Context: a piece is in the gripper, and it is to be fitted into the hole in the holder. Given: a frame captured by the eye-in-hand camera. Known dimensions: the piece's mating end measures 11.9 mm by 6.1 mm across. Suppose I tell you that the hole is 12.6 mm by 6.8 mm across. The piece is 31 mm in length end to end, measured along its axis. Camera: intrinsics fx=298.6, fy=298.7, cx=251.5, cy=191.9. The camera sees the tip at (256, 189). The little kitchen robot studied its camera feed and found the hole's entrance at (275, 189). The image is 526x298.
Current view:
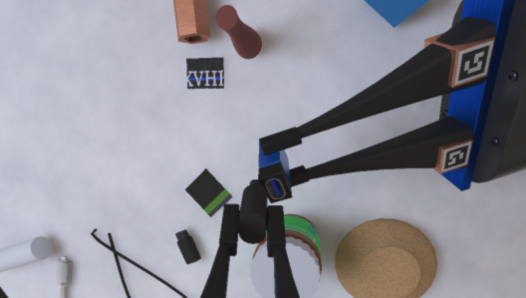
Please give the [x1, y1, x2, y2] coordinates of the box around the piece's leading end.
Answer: [249, 179, 262, 200]
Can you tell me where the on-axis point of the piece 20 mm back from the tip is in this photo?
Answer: (253, 213)
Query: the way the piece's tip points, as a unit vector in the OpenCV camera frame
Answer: [0.06, -0.51, 0.86]
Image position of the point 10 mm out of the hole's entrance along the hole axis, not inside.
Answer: (276, 203)
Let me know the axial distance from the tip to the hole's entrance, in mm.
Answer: 1.2
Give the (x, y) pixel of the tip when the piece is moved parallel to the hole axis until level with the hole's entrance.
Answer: (256, 188)
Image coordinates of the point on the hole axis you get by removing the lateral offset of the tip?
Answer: (275, 190)
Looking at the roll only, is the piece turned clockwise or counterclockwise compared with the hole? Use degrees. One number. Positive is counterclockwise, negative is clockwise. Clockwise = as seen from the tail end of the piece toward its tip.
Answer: -19.2
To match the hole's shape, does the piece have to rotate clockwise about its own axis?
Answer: No
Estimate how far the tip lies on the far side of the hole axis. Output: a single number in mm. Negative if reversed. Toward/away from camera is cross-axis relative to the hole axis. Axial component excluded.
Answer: -0.8
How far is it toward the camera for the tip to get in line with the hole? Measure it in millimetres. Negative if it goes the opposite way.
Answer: -0.8
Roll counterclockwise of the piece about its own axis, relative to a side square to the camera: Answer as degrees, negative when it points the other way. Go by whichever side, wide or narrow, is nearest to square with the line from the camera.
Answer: 7.5
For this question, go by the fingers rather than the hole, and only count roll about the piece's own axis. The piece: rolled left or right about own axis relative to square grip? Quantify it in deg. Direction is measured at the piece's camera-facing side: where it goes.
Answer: 4.5° left
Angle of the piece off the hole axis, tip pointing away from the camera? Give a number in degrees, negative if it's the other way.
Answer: 11.0
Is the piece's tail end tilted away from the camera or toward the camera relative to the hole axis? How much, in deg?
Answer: 11.0° toward
